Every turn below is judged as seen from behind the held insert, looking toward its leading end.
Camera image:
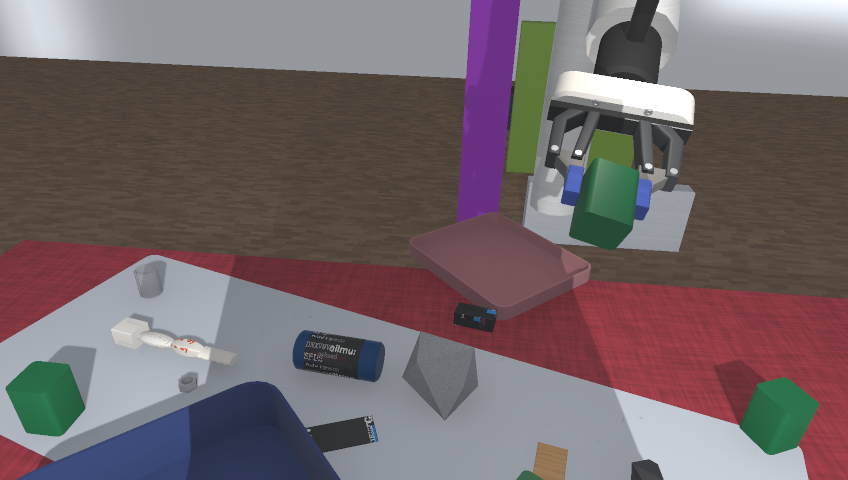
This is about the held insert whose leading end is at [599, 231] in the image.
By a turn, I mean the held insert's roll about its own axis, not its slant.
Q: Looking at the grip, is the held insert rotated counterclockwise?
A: yes
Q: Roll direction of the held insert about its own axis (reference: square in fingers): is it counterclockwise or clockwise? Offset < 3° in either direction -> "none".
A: counterclockwise
